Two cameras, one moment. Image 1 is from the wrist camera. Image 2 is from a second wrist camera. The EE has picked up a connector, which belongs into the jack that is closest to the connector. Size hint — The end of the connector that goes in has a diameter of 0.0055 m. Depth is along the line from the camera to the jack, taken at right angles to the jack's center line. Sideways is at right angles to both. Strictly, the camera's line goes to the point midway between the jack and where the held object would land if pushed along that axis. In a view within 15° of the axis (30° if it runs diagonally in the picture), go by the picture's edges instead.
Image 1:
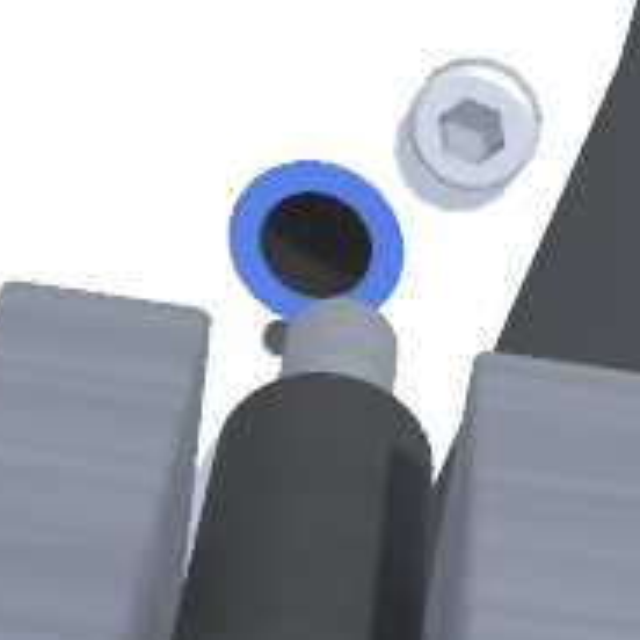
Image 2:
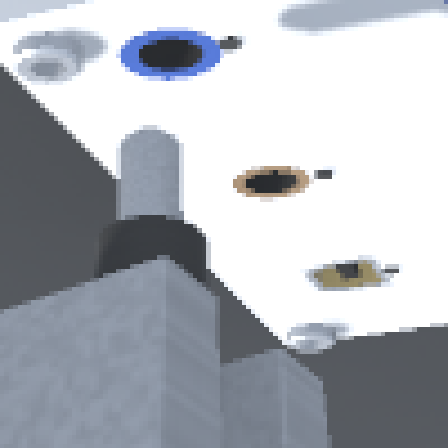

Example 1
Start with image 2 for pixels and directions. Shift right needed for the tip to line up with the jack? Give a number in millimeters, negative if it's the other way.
2.1
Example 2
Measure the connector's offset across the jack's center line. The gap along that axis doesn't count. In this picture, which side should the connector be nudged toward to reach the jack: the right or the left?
It should be nudged toward the right.
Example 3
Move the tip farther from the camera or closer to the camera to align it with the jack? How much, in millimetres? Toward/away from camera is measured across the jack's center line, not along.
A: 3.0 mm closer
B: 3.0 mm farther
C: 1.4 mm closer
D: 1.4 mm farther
B
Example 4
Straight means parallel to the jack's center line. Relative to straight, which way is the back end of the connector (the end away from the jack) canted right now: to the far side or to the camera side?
Camera side
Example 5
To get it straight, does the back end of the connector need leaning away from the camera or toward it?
Away from the camera
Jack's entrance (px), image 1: (315, 245)
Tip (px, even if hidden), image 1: (343, 338)
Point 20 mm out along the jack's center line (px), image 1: (218, 414)
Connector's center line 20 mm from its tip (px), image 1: (306, 590)
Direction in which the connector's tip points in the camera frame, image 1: [0.01, -0.54, 0.84]
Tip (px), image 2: (150, 140)
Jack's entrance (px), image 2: (170, 54)
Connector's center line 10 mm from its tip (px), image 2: (151, 235)
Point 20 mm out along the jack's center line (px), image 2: (177, 251)
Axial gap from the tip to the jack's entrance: 10.4 mm
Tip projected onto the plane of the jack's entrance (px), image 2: (147, 39)
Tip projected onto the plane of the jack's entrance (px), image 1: (383, 256)
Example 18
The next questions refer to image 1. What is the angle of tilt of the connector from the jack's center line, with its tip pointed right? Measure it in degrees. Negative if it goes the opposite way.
-9
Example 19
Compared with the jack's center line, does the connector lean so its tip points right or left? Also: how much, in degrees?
Left, 9°
